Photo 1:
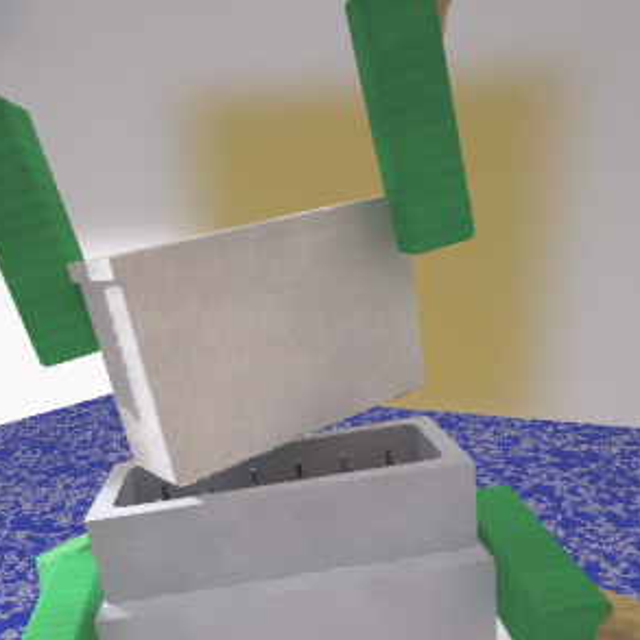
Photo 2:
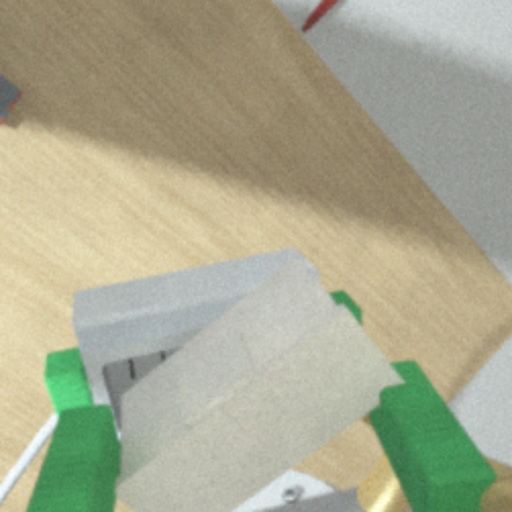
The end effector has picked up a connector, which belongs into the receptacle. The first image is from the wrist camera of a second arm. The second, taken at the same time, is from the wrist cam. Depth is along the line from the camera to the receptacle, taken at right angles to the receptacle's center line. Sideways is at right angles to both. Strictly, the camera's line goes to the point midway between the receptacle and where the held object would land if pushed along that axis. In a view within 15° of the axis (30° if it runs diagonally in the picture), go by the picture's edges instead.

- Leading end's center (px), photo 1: [286, 423]
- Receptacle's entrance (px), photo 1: [275, 462]
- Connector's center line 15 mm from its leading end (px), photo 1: [263, 309]
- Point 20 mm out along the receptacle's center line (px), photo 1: [250, 302]
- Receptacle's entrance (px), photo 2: [219, 377]
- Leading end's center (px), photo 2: [231, 356]
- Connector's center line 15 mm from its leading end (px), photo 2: [246, 401]
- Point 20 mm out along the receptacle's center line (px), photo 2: [243, 436]
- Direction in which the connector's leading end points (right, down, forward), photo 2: [-0.17, -0.46, 0.87]
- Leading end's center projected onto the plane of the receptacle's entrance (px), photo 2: [227, 348]
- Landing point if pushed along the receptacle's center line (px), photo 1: [290, 447]
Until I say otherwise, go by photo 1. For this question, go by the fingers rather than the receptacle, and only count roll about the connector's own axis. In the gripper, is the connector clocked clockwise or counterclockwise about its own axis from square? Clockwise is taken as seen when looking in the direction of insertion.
Counterclockwise
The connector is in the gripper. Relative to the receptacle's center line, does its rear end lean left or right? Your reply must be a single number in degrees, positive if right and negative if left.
-3
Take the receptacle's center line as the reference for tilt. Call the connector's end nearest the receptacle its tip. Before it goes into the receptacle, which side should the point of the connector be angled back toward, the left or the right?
It should be angled back toward the left.
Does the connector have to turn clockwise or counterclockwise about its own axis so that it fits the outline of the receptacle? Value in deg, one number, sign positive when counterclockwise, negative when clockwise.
-30
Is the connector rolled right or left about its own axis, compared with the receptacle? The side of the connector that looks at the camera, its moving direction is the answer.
Right
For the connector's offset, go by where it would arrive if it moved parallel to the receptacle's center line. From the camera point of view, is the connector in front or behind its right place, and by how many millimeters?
Behind, 5 mm
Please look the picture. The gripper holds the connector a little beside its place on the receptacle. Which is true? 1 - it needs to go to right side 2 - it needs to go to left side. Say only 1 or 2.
2
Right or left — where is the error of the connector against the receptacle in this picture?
Right
